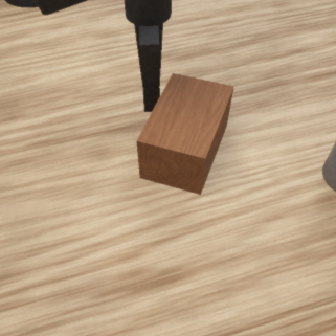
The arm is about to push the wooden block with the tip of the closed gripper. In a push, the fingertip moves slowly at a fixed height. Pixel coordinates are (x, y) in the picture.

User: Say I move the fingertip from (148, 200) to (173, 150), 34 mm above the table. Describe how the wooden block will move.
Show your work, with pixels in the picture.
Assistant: In the picture, it goes mostly up.
The center of mass is at (186, 132). Projected to the push's height, it's at (186, 124).
The push's line passes through the center of mass.
Pushing up, through the center of mass, slides it with almost no turn.
Answer: It slides along with almost no turn.
